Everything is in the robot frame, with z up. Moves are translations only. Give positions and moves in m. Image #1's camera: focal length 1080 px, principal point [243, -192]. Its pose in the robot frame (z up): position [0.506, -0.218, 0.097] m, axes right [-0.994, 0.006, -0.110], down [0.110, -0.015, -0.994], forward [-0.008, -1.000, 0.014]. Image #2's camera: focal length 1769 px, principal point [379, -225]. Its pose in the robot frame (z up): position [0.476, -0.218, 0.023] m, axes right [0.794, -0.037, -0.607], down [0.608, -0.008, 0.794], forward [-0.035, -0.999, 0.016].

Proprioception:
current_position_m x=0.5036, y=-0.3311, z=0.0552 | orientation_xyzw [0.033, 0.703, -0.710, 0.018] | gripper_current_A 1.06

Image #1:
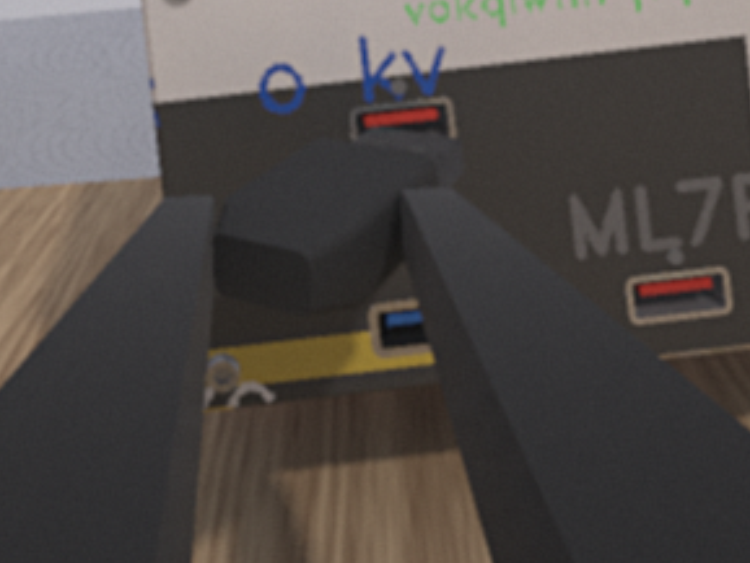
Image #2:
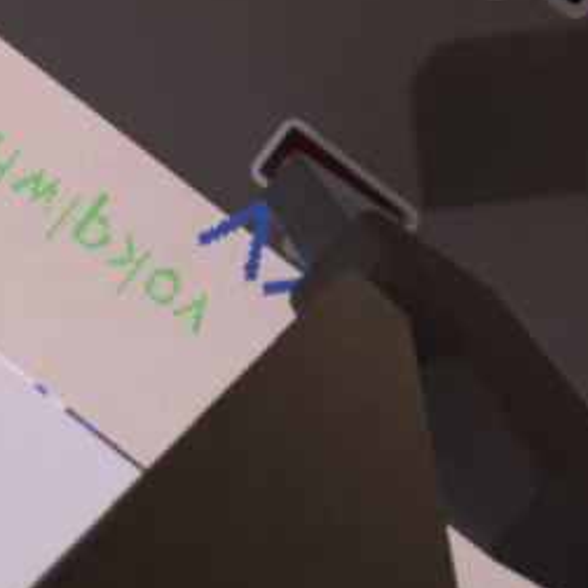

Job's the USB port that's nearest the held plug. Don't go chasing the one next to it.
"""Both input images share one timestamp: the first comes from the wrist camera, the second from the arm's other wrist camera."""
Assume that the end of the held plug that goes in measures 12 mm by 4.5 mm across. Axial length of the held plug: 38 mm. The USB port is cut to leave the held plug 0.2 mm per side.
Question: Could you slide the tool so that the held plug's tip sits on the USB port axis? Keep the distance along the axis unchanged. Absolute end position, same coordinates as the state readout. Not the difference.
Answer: x=0.5041, y=-0.3311, z=0.0560
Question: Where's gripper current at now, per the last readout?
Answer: 1.06 A
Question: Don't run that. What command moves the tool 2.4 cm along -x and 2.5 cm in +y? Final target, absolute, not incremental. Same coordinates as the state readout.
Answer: x=0.4796, y=-0.3061, z=0.0552
